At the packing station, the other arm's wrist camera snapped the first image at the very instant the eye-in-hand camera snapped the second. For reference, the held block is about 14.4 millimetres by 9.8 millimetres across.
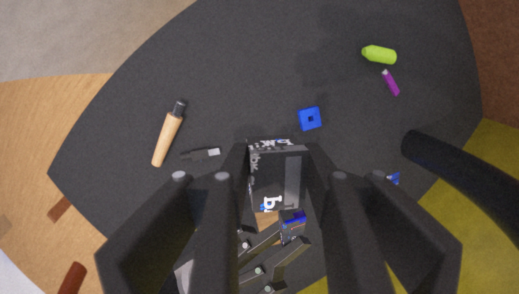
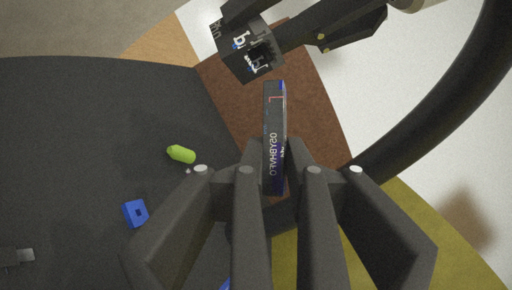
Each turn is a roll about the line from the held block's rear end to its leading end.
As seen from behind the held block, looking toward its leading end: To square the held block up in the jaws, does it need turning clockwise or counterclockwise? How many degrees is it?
11 degrees clockwise
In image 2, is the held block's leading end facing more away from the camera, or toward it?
away
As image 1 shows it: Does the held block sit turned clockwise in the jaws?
yes
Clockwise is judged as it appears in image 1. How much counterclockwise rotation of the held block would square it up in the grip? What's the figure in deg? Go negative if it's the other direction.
11
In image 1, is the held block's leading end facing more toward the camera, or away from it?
toward
